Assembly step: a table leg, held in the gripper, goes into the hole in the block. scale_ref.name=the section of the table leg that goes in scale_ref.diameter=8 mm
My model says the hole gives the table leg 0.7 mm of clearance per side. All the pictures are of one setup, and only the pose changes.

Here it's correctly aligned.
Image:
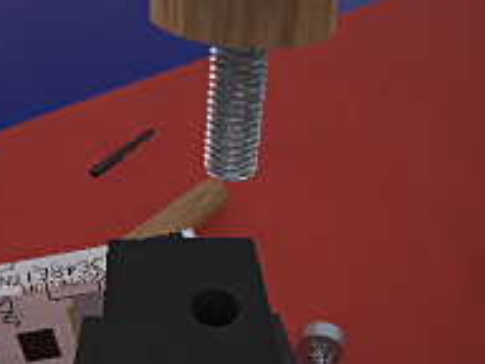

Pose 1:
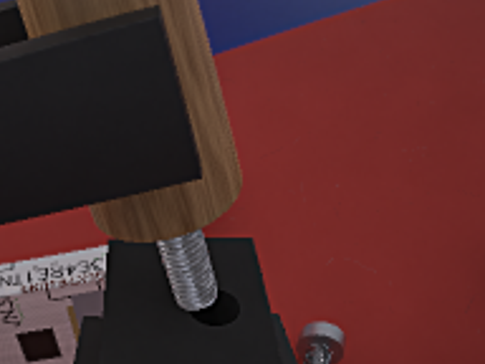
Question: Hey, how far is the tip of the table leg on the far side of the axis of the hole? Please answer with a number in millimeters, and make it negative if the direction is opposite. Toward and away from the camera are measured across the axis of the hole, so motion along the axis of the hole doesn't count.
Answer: 1.3

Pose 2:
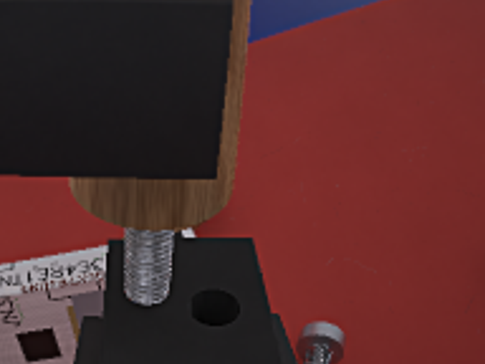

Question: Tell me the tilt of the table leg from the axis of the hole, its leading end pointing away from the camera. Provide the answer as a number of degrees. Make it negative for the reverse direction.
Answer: 1

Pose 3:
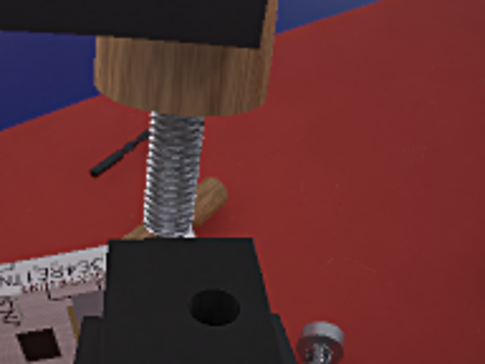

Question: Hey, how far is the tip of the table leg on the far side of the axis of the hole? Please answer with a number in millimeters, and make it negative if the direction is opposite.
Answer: -1.3

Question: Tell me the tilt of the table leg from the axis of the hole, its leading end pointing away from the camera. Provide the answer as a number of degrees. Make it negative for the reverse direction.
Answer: -5

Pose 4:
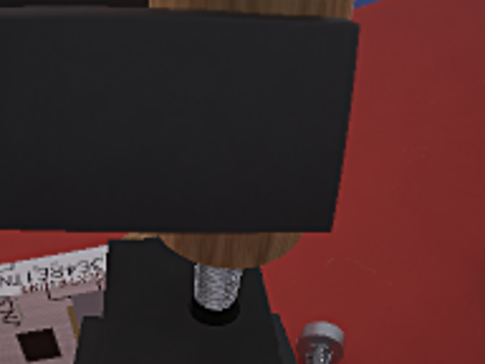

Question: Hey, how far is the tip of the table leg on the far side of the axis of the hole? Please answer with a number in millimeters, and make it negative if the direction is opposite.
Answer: 1.6

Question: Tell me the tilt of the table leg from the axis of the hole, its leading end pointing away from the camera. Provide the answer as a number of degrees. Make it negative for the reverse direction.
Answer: 11

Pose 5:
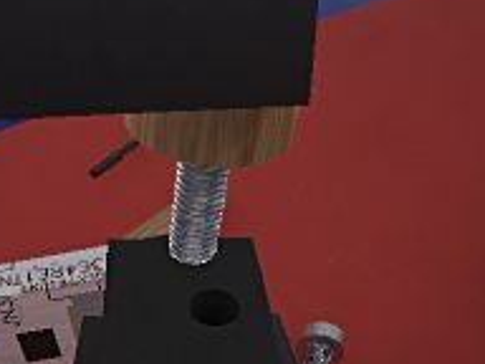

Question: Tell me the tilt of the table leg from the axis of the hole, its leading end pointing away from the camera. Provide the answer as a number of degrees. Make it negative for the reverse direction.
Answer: -1

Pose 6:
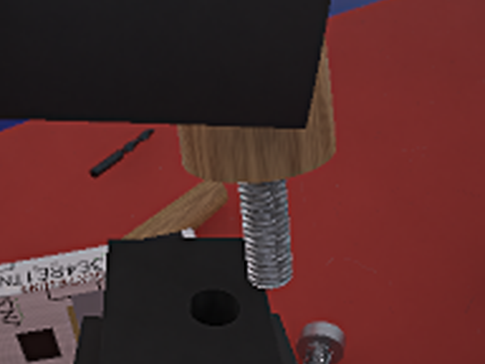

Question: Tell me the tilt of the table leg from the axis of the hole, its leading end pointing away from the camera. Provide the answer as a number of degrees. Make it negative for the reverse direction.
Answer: -9

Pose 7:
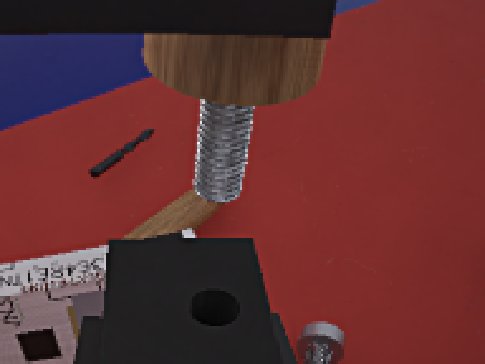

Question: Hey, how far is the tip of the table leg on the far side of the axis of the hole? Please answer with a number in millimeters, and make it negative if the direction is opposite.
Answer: 3.2

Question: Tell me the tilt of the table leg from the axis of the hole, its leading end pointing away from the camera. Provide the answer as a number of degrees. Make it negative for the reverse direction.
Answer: 7
